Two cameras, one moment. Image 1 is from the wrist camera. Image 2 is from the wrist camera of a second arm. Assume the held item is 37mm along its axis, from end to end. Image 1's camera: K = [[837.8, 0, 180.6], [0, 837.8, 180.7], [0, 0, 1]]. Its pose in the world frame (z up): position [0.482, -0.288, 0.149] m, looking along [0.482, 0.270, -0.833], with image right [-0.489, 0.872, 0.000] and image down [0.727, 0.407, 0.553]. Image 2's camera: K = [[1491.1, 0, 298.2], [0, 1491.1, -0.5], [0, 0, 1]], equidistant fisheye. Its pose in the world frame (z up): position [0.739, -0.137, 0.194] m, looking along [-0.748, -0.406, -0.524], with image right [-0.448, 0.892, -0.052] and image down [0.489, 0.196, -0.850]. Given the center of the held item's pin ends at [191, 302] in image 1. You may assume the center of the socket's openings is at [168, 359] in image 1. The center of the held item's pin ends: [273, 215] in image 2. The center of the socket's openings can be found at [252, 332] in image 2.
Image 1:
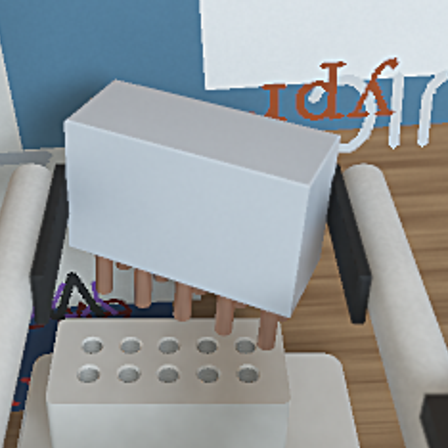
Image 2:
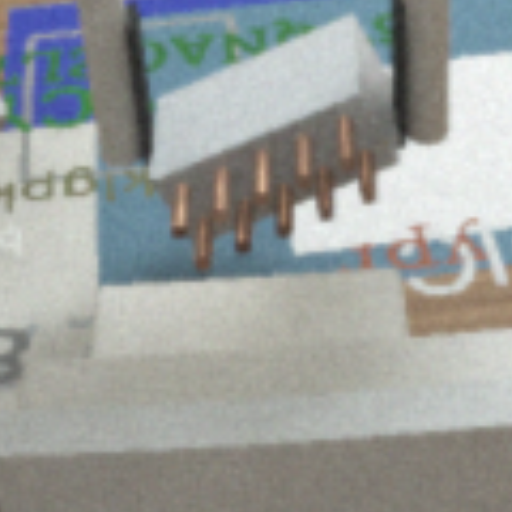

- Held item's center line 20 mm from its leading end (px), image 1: [196, 214]
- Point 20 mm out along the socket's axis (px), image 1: [167, 284]
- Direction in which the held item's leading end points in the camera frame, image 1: [-0.04, 0.83, 0.55]
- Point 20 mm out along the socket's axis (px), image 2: [249, 250]
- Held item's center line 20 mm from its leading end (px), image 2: [274, 144]
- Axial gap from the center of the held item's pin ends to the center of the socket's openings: 21.2 mm
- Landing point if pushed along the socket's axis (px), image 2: [277, 301]
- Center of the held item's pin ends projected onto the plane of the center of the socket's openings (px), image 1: [190, 382]
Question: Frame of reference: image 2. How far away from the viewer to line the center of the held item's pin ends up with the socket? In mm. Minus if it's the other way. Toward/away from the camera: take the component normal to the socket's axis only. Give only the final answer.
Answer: 6.7
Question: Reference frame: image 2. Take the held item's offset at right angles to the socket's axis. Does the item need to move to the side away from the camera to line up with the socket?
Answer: Yes
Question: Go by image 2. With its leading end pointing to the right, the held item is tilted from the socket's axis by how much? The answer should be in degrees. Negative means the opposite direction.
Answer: -2
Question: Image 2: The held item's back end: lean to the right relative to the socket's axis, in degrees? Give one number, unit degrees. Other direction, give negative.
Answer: 2
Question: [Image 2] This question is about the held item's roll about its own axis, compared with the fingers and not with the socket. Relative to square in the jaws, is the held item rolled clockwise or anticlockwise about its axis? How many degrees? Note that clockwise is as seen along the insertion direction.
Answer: 24 degrees clockwise
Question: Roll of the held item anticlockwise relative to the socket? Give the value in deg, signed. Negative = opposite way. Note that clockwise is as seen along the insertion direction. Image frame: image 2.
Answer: -24
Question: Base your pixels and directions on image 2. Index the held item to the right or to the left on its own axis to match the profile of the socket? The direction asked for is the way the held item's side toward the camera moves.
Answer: Right
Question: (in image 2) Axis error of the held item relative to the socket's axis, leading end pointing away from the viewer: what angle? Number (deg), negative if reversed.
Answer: 0
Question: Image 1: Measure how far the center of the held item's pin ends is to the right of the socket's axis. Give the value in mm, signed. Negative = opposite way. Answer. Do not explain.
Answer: 4.4
